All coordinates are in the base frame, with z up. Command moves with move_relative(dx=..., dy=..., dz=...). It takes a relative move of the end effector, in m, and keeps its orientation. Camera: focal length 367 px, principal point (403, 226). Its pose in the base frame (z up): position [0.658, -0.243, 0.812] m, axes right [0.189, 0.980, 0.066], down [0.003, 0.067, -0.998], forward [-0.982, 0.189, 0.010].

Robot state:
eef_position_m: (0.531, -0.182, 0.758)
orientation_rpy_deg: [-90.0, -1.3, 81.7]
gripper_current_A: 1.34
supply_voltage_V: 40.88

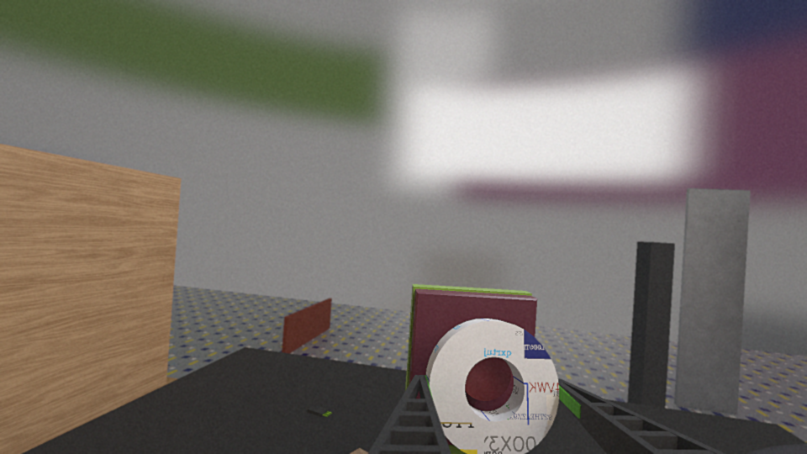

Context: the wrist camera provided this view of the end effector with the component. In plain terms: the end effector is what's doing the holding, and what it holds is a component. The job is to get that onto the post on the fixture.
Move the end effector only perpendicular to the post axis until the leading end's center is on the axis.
move_relative(dx=0.000, dy=0.003, dz=-0.002)
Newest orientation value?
[-90.0, -1.3, 81.7]
